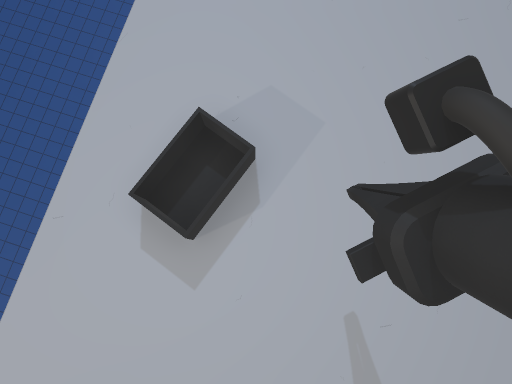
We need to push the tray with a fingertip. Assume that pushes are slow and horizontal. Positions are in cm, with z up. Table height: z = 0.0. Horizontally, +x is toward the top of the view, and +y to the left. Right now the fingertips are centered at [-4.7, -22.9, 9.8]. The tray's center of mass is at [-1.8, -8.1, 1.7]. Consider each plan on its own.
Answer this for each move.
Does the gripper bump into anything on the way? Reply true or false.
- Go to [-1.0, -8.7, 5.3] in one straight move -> false
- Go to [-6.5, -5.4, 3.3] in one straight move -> true
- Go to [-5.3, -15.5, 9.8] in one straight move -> false
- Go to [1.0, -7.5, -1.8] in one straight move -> true
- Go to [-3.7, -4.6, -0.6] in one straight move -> true
